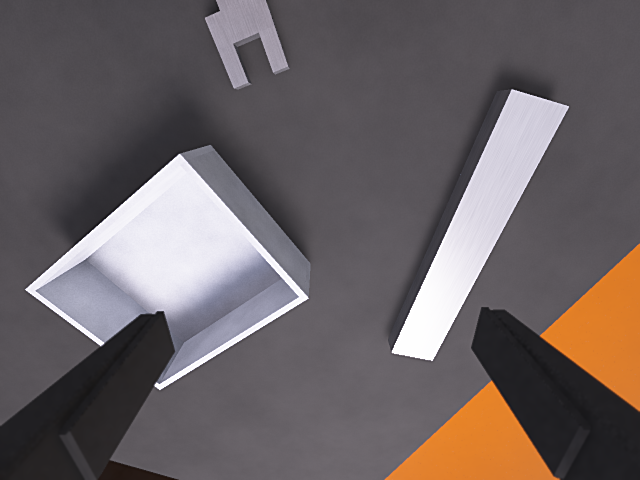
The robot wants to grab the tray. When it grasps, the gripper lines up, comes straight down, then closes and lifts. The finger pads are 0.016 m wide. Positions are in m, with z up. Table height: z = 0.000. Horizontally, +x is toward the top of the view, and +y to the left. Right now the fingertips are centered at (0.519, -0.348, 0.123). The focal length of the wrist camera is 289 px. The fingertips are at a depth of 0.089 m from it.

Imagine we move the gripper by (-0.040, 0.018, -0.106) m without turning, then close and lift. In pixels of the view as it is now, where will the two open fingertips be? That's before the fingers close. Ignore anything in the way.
(227, 271) and (362, 270)

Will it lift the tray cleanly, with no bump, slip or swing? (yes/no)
yes
